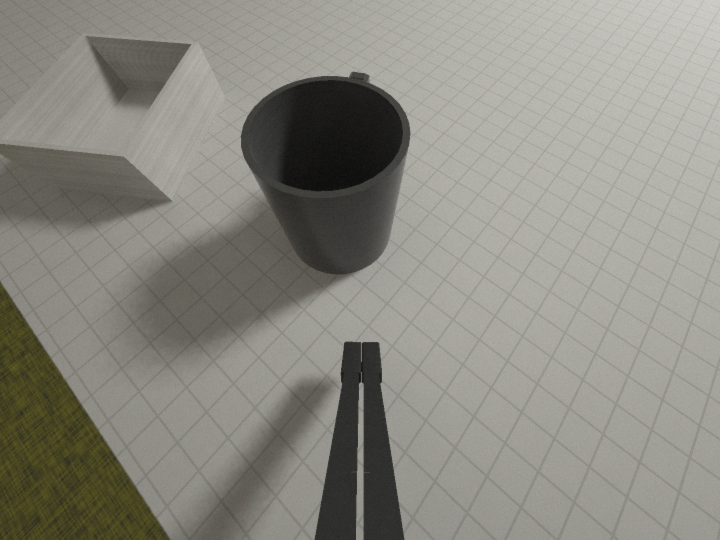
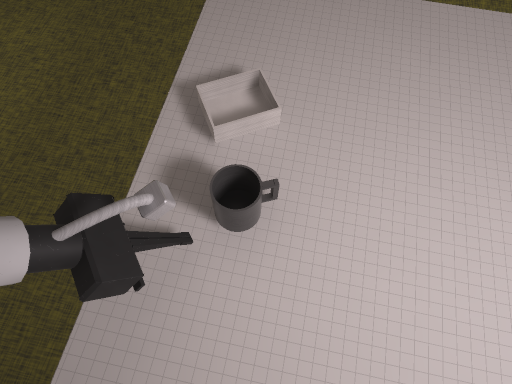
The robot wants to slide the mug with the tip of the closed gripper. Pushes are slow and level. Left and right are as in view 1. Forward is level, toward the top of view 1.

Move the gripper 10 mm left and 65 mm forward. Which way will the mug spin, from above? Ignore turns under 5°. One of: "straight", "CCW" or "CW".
straight
